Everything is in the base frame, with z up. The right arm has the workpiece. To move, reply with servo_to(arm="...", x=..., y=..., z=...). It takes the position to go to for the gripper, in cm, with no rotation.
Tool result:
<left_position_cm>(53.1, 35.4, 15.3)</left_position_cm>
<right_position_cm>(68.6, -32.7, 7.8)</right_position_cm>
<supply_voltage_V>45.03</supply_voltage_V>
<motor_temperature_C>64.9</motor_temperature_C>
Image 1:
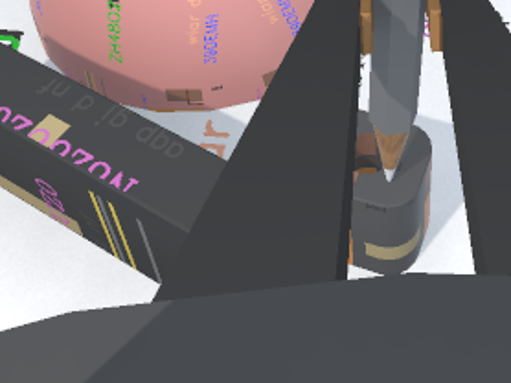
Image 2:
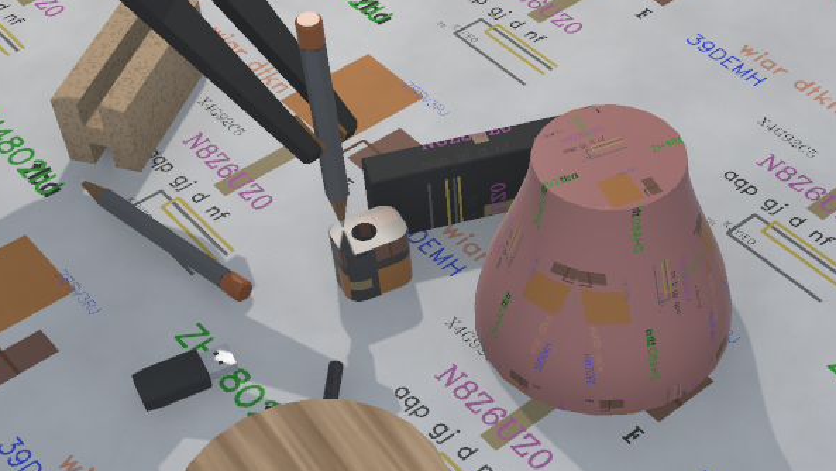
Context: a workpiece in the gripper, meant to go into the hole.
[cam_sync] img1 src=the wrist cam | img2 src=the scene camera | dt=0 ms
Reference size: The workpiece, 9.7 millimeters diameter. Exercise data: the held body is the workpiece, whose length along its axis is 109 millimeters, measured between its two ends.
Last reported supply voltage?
45.03 V
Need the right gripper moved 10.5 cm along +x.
servo_to(arm="right", x=79.1, y=-32.7, z=7.8)
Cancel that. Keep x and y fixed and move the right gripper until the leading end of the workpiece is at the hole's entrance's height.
servo_to(arm="right", x=68.6, y=-32.7, z=7.7)
